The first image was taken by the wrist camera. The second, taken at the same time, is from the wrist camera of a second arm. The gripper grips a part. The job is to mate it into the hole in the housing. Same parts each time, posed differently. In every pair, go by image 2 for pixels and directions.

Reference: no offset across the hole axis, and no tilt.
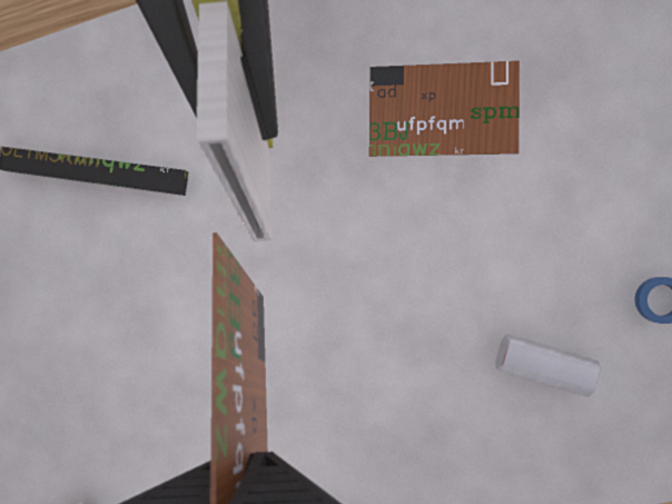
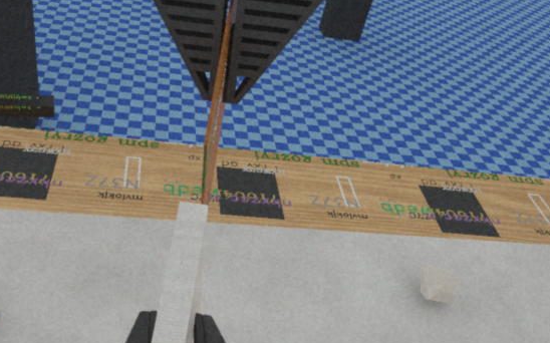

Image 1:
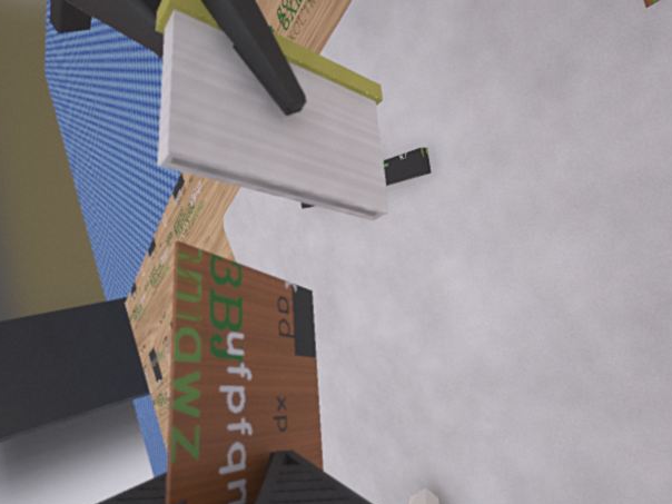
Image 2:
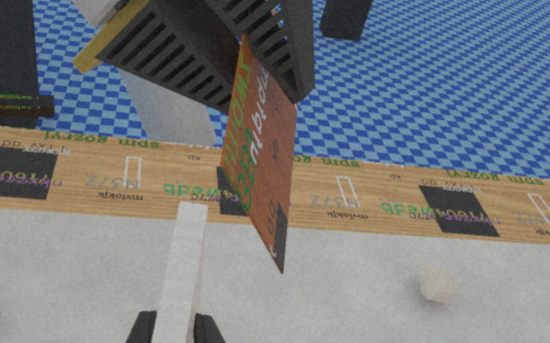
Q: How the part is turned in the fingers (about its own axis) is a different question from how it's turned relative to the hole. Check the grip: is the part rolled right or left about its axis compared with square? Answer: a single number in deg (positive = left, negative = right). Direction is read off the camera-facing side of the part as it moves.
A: -26

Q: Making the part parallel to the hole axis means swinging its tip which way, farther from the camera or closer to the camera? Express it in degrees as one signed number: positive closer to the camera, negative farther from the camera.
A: 0
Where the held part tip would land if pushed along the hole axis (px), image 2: [250, 273]

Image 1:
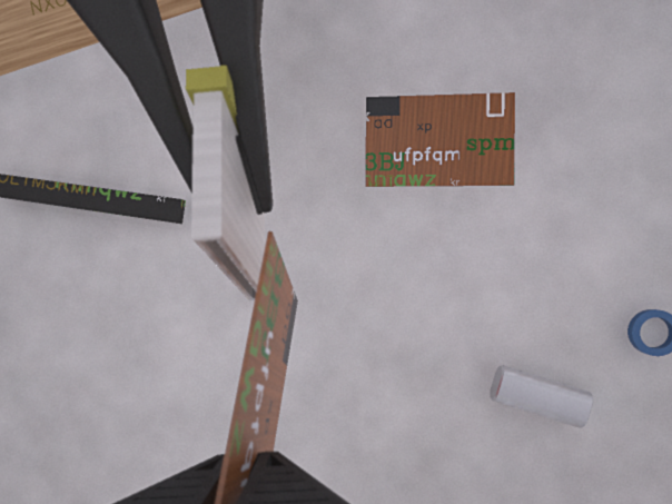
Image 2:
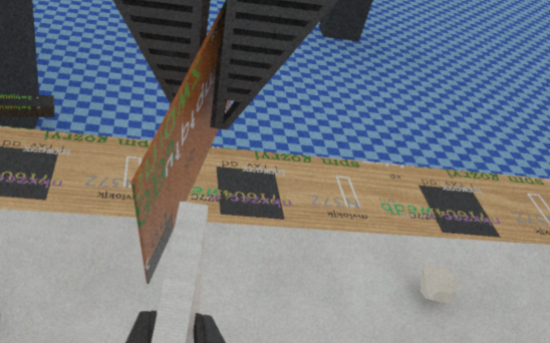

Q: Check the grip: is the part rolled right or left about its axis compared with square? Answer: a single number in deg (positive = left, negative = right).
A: 0

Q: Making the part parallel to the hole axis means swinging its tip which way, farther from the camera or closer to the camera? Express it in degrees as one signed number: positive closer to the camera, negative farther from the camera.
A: +4

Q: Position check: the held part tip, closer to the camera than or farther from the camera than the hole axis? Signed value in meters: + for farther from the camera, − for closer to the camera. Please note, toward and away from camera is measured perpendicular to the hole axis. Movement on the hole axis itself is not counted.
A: -0.0042
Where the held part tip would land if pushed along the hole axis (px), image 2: [139, 247]

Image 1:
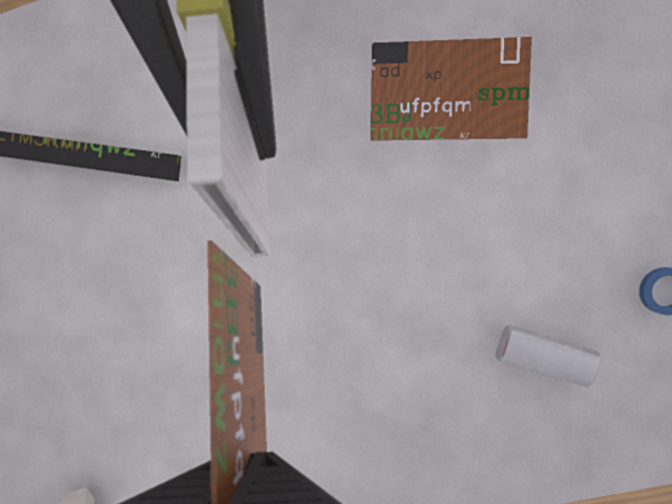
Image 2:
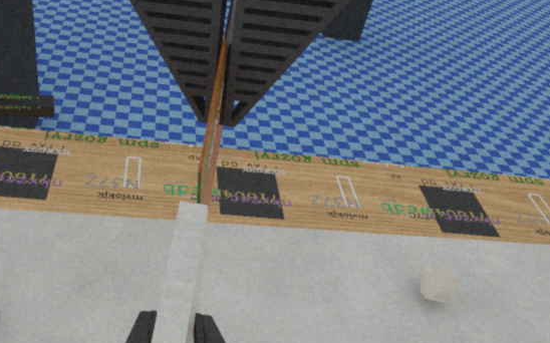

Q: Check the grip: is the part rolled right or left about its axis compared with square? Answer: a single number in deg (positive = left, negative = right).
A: 0

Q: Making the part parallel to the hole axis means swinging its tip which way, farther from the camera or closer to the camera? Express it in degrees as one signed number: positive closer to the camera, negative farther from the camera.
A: -1

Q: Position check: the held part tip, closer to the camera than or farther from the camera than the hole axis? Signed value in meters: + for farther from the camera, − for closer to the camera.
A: -0.0004
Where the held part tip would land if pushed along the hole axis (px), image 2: [191, 264]

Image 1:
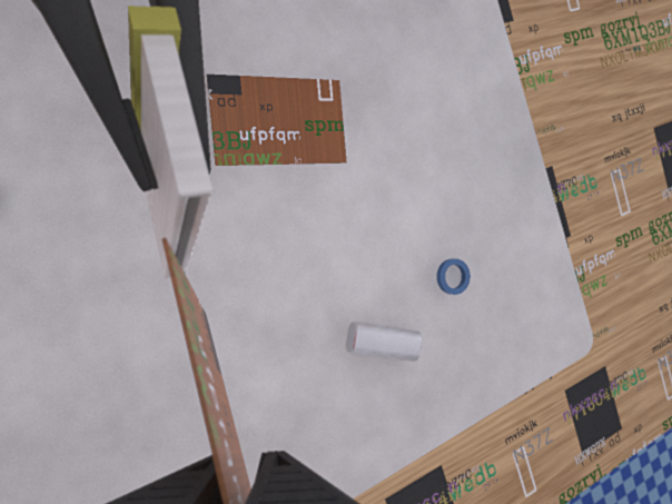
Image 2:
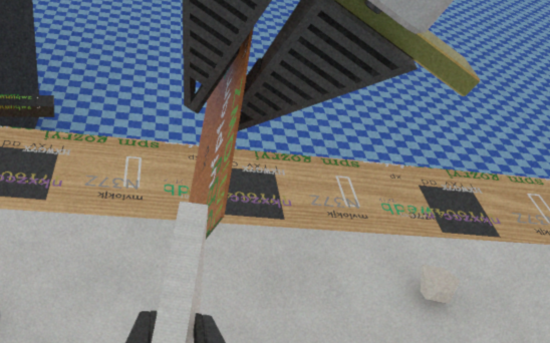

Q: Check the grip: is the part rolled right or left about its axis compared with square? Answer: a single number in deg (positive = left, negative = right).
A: +8

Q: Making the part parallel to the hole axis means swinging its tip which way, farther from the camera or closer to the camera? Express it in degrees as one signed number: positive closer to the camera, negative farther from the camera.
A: +10

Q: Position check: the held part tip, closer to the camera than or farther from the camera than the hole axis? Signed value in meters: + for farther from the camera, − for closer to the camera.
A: +0.0067
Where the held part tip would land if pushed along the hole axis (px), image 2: [191, 276]
